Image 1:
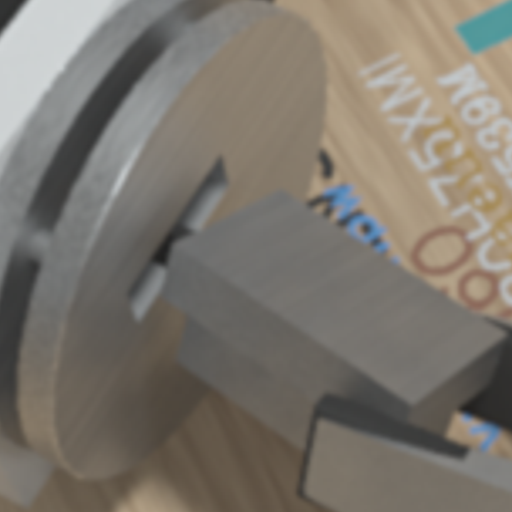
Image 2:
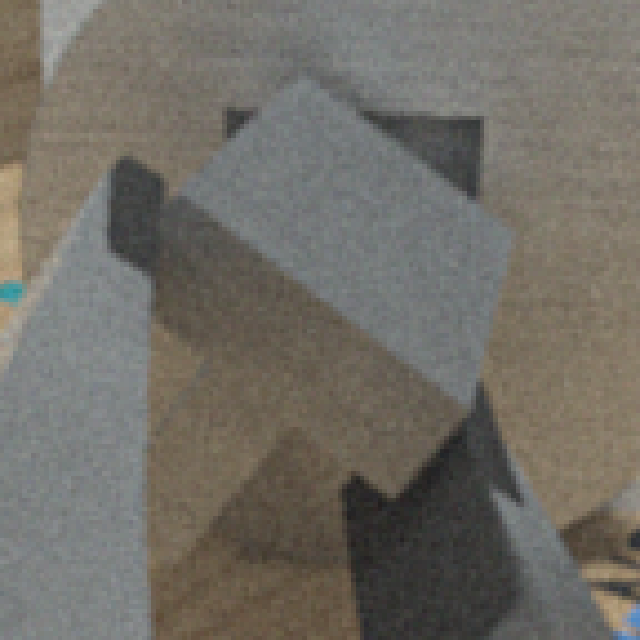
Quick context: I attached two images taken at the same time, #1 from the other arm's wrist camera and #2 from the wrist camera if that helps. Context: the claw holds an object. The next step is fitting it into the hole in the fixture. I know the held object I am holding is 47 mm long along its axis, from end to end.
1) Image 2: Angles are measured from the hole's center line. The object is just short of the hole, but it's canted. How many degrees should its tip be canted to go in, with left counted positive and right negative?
+9°
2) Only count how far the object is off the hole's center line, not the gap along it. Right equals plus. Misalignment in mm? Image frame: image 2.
-1.8 mm
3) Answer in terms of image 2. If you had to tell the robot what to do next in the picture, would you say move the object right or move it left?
I'd say move it right.
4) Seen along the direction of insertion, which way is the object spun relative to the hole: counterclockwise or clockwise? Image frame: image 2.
It's spun clockwise.
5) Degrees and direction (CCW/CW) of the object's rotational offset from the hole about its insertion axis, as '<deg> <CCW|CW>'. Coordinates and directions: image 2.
34 CW
